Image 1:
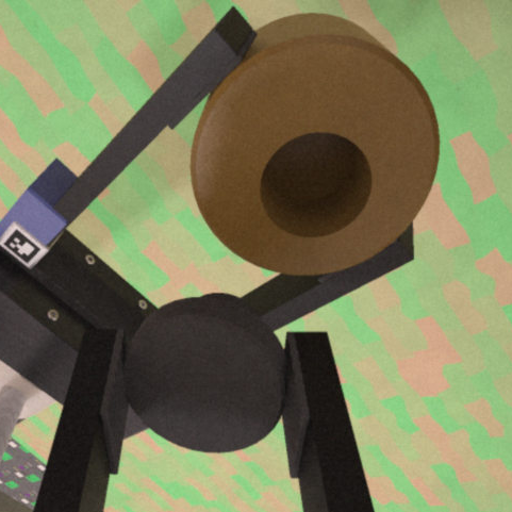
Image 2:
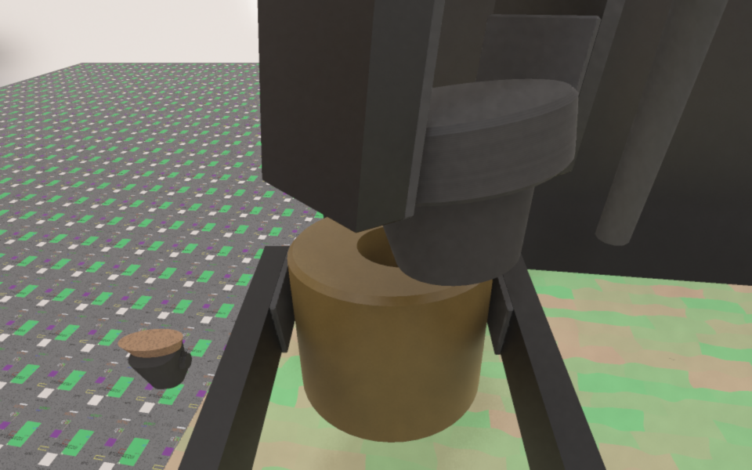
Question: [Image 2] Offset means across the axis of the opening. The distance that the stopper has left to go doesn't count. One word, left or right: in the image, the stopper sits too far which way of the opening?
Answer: right
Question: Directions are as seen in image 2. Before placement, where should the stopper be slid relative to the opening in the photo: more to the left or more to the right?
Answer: It should be slid more to the left.
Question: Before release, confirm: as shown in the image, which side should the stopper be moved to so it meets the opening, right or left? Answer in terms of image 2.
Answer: Left
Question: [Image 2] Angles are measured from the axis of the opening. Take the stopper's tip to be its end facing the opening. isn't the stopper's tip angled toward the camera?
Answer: no
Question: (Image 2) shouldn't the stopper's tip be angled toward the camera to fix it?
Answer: yes
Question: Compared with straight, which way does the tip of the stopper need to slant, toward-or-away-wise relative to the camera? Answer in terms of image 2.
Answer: Toward the camera
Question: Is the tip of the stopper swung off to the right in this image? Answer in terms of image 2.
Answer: Yes.
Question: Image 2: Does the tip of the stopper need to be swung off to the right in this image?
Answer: No.
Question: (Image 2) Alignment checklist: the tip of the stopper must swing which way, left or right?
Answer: left
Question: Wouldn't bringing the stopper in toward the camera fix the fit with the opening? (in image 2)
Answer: No
